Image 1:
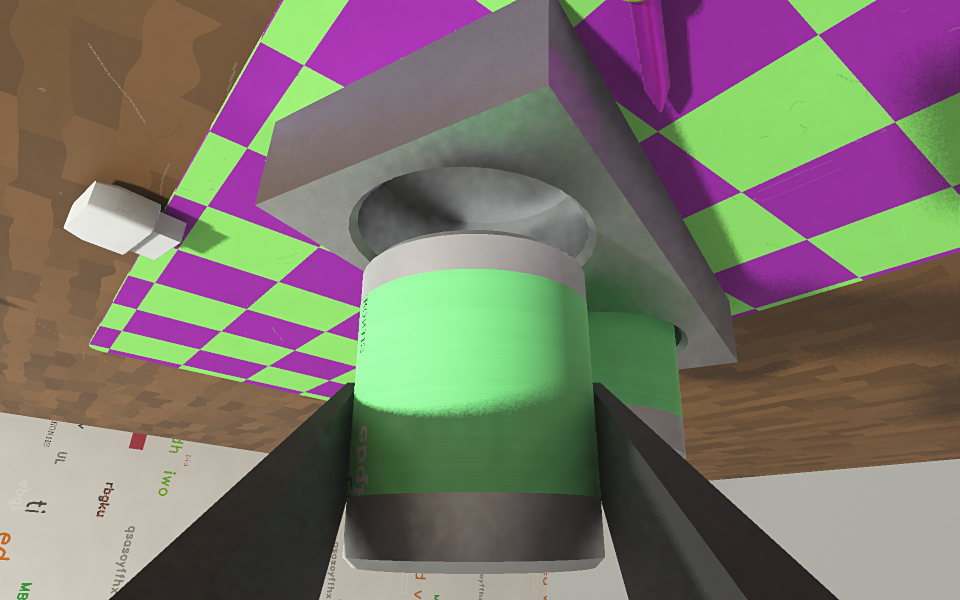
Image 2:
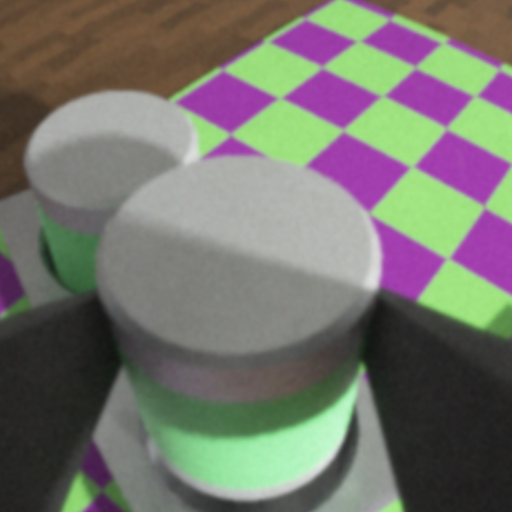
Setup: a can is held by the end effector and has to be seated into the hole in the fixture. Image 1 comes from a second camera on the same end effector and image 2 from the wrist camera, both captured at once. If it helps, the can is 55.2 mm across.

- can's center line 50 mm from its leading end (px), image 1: (473, 483)
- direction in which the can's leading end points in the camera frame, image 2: [0.00, 0.71, 0.70]
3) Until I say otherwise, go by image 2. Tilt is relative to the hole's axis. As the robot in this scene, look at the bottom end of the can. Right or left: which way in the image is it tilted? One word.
right
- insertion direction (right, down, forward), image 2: [-0.05, 0.67, 0.74]
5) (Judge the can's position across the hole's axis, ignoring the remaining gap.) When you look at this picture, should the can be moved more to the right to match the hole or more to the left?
right
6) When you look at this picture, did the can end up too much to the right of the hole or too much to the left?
left
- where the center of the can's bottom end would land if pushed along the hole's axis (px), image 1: (475, 243)
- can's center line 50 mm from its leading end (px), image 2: (240, 295)
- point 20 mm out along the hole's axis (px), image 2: (251, 392)
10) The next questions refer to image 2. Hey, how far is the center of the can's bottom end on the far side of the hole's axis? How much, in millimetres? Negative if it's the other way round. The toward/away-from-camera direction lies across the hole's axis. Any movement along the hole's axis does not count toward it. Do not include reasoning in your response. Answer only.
0
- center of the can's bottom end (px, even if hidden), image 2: (246, 408)
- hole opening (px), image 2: (249, 423)
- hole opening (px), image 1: (472, 242)
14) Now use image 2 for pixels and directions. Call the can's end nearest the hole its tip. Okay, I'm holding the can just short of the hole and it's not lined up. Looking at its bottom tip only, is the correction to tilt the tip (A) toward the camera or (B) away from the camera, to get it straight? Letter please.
B
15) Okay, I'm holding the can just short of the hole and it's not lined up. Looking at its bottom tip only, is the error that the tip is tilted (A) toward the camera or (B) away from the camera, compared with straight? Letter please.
A
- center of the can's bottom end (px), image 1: (473, 277)
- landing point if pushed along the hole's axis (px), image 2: (246, 422)
